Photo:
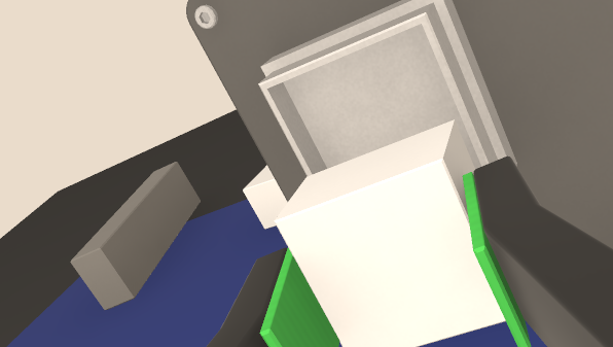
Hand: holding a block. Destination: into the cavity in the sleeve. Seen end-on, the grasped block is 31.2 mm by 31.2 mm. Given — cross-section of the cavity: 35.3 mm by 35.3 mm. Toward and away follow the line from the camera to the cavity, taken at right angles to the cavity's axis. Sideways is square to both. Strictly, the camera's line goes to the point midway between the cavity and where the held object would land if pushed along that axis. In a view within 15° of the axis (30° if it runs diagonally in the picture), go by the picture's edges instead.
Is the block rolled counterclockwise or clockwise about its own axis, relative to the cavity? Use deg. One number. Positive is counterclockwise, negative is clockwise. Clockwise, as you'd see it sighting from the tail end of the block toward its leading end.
0
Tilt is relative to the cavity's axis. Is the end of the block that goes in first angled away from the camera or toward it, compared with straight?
away
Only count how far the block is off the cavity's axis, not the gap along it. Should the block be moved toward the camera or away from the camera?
toward the camera
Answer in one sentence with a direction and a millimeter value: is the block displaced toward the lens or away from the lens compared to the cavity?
It is displaced 6.2 mm away from the lens.
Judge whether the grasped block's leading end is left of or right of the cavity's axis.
right
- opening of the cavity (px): (378, 137)
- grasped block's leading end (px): (411, 219)
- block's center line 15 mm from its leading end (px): (399, 253)
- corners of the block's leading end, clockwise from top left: (307, 176), (454, 118), (514, 262), (373, 306)
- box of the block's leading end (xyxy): [307, 118, 514, 306]
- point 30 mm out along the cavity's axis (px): (338, 201)
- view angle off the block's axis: 26°
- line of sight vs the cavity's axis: 25°
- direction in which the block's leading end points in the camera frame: [0.15, -0.44, 0.88]
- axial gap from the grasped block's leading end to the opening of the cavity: 13.4 mm
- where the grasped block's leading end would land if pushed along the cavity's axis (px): (423, 190)
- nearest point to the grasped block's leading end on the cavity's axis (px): (362, 162)
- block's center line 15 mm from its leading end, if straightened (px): (395, 258)
